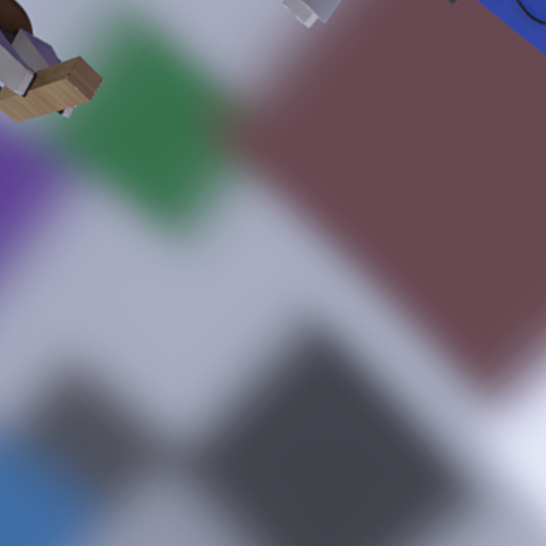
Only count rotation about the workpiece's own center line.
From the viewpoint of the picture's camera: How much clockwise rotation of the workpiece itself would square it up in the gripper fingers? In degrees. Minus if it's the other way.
-18
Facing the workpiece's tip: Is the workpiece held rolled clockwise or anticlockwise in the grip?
clockwise
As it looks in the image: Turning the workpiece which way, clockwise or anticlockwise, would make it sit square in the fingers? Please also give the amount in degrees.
anticlockwise, 18 degrees
